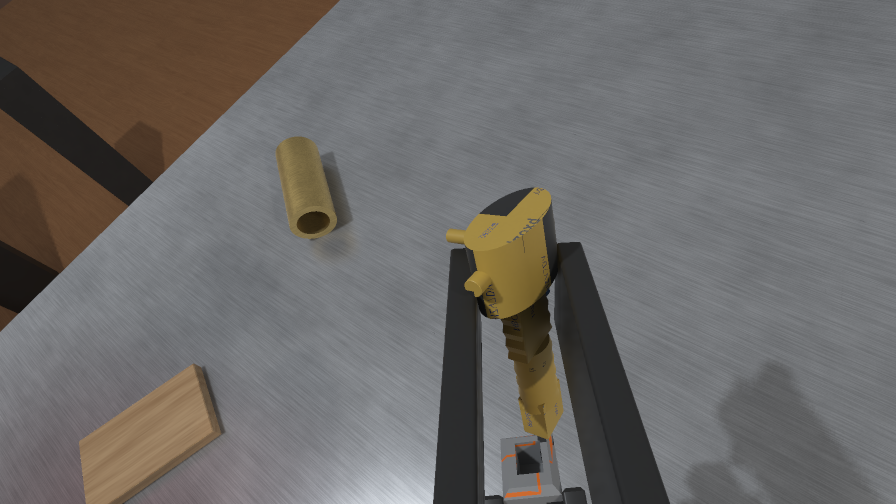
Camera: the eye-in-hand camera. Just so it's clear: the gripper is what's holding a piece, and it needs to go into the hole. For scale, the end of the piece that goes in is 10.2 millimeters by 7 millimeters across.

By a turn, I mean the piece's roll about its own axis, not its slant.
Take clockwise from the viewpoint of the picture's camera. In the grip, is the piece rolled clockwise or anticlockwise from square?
clockwise
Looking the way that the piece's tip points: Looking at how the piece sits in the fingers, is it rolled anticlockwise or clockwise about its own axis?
clockwise
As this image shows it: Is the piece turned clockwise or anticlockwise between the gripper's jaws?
clockwise
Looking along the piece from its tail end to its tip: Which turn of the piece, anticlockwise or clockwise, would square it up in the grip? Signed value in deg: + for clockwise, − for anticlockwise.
-31
